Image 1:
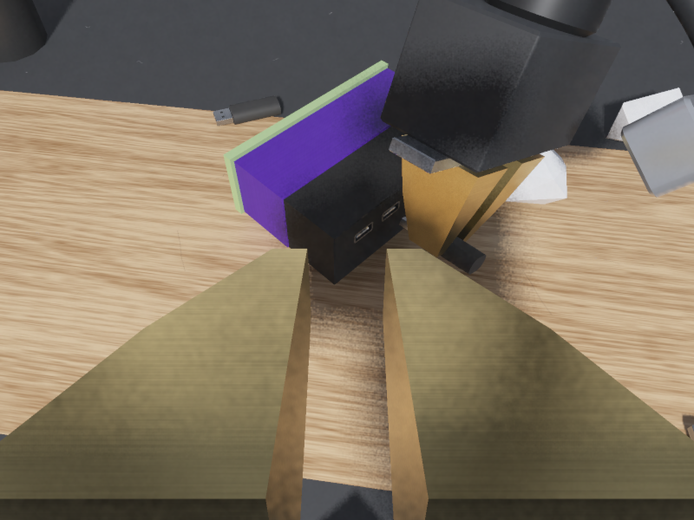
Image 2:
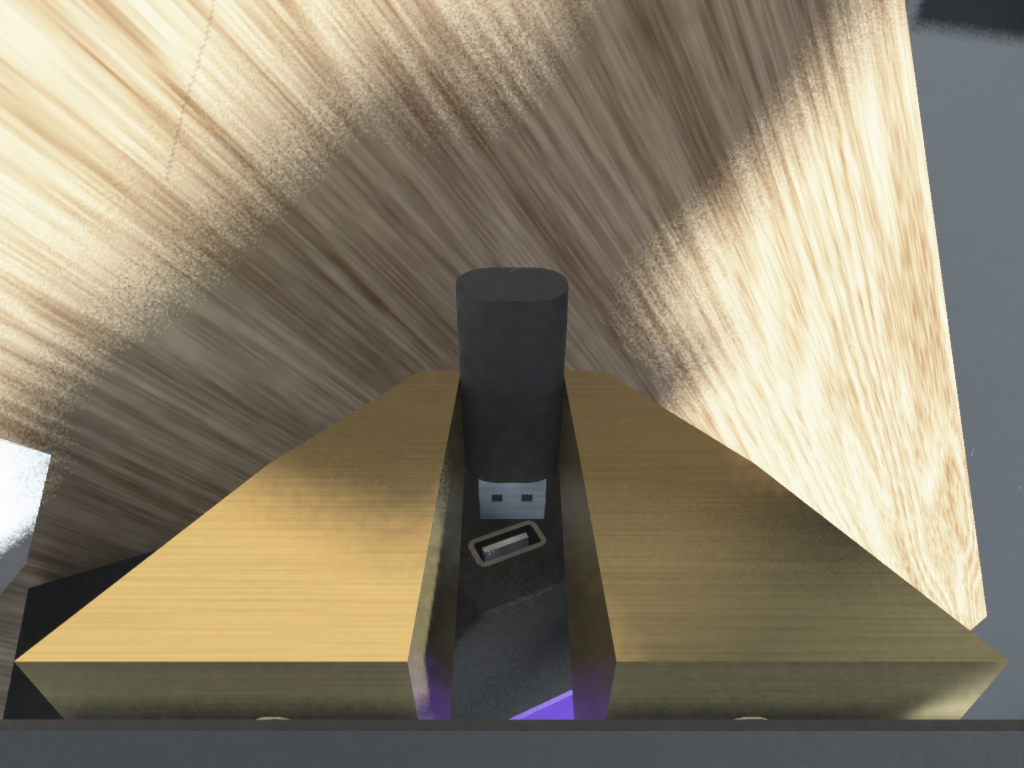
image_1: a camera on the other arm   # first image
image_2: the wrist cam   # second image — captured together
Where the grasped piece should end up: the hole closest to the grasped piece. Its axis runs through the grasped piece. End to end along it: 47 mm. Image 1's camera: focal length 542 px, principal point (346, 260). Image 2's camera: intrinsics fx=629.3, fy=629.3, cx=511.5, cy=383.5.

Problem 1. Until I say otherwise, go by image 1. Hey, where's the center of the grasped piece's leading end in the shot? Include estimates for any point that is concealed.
(406, 219)
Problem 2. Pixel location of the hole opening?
(390, 211)
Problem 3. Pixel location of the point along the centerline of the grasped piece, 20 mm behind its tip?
(435, 237)
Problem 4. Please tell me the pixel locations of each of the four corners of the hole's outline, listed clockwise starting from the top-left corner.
(383, 214), (398, 202), (397, 208), (382, 220)
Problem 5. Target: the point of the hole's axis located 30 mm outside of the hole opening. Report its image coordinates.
(432, 240)
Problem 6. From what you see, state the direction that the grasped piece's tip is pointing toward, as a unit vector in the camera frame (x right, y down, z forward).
[-0.73, -0.53, 0.44]
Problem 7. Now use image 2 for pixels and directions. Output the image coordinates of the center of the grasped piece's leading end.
(512, 510)
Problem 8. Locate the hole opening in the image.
(507, 542)
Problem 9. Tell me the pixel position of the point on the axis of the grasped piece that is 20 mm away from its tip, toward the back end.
(512, 427)
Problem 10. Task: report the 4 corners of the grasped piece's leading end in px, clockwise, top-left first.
(480, 501), (543, 501), (544, 519), (479, 519)
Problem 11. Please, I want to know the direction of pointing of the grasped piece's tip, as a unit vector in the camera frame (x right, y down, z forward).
[0.00, 0.80, 0.60]
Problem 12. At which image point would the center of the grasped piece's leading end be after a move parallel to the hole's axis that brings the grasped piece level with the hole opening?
(511, 550)
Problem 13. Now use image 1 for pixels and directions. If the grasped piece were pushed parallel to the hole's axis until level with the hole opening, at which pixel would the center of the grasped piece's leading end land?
(391, 208)
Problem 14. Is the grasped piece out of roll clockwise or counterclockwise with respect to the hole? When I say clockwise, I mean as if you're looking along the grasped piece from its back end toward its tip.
clockwise
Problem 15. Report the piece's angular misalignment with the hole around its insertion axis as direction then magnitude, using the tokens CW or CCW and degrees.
CW 25
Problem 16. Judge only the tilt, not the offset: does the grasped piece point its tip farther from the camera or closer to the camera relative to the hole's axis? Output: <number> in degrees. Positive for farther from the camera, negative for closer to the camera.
1
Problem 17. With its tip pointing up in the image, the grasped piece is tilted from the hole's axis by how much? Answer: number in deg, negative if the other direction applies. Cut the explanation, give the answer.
-2
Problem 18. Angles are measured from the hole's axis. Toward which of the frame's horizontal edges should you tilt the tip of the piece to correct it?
Toward the top edge
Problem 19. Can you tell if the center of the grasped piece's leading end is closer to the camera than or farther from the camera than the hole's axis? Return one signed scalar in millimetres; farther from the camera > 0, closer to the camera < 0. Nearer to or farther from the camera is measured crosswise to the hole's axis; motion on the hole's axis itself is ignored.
-1.7
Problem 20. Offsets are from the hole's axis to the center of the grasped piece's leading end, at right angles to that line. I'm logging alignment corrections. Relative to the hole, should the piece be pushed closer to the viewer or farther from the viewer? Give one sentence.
It should be pushed farther from the viewer.
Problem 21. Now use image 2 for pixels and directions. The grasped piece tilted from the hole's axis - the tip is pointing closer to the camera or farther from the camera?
farther
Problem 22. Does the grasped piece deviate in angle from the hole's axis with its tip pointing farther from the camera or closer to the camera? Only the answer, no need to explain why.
farther
